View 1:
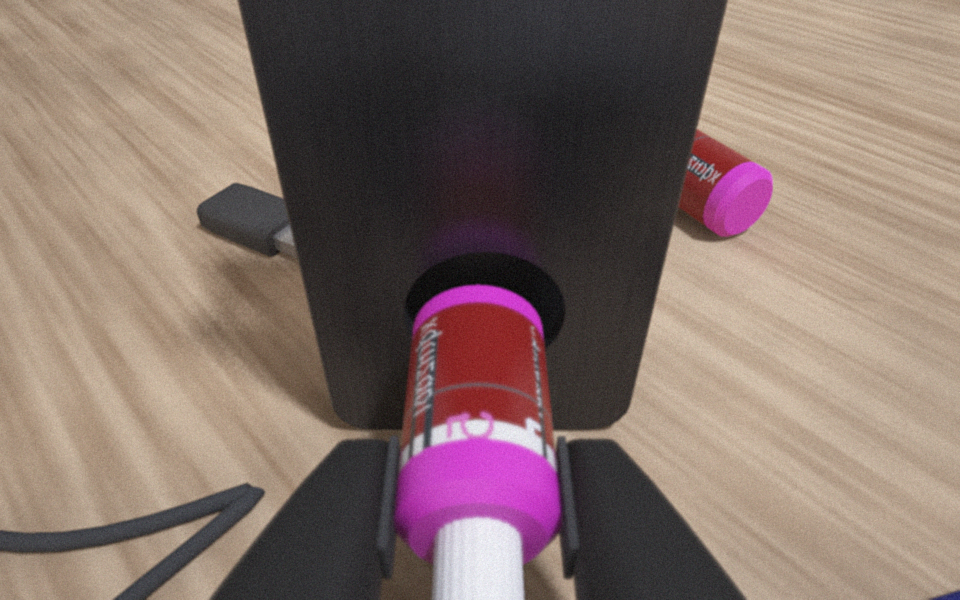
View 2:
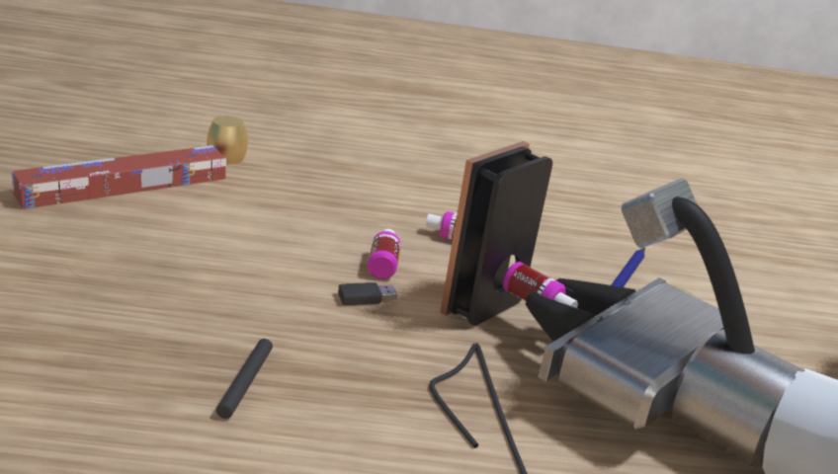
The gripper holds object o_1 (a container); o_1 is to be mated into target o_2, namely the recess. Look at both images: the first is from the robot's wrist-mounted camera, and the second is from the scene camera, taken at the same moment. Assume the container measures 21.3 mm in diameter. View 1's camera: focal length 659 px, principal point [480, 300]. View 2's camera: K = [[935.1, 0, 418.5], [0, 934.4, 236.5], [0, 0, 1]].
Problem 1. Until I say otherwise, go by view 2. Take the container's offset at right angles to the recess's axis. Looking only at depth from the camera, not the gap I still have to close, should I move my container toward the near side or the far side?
Toward the far side.
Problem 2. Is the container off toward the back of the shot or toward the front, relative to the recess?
Toward the front
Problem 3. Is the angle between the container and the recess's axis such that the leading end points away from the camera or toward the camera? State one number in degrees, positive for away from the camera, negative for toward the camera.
0
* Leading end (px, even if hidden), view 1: [477, 326]
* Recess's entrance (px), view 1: [484, 315]
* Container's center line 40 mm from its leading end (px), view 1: [477, 552]
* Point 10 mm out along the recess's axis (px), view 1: [485, 357]
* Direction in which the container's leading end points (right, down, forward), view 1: [0.00, -0.67, 0.75]
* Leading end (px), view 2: [511, 275]
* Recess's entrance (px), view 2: [506, 273]
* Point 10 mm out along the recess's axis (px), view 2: [518, 280]
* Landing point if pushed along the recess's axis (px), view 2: [506, 272]
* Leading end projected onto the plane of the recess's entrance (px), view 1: [477, 308]
